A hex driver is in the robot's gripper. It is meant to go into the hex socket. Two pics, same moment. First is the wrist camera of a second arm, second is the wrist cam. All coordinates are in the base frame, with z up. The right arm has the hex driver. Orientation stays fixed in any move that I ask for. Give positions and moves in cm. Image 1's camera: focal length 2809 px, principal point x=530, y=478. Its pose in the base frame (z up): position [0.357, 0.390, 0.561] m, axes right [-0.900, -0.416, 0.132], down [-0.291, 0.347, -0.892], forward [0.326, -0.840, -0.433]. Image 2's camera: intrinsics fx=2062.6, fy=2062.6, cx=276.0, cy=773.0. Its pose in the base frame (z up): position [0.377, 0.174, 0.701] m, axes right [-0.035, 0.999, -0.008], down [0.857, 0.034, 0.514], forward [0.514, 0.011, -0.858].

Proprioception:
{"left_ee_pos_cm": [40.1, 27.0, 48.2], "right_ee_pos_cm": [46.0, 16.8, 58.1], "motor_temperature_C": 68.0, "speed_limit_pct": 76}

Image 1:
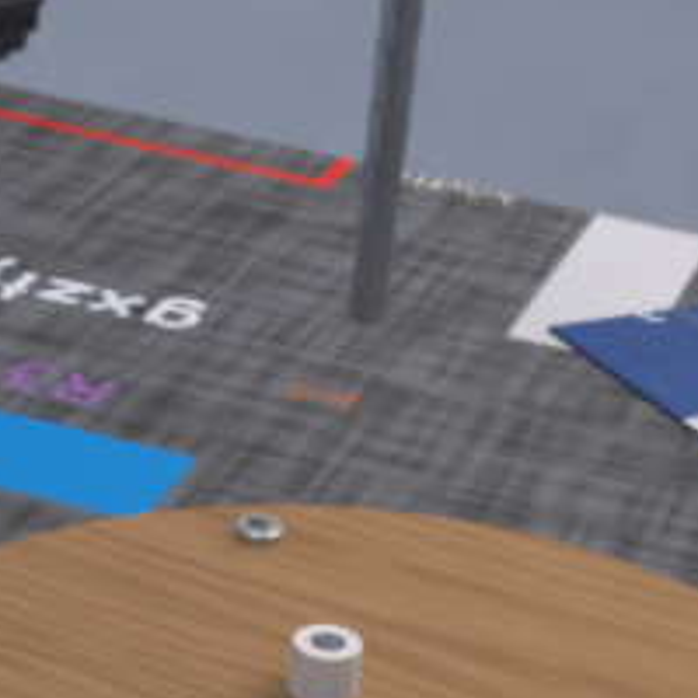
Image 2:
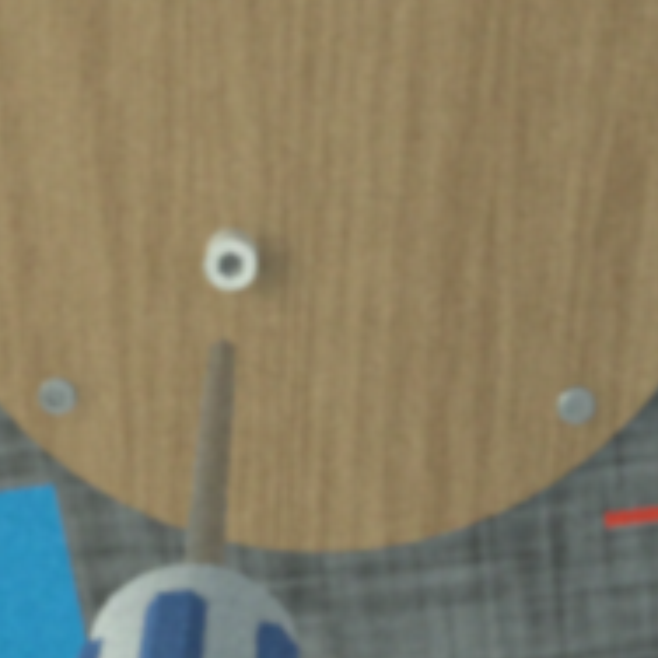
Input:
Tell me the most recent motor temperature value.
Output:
68.0 C
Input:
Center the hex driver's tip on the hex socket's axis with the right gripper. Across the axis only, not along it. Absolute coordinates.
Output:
[46.0, 16.8, 58.1]
